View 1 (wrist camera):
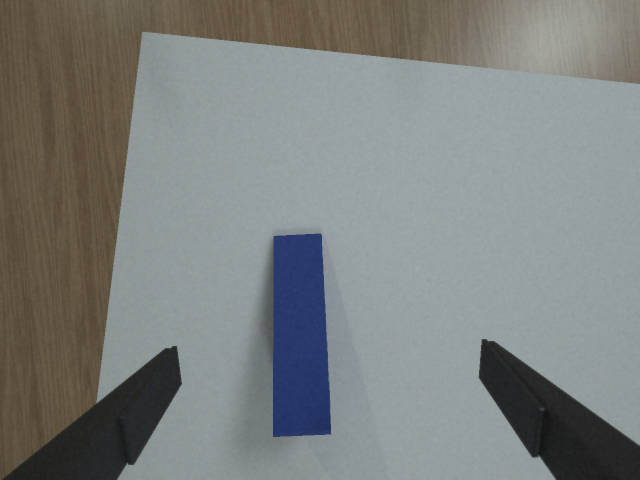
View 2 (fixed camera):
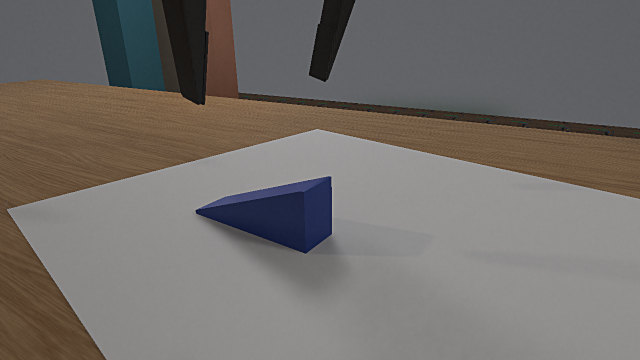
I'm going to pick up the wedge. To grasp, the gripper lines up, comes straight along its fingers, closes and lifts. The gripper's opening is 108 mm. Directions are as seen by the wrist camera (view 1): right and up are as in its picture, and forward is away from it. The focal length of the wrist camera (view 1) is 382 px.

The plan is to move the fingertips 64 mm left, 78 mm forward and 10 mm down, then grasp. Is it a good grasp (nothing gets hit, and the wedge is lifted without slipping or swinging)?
No.
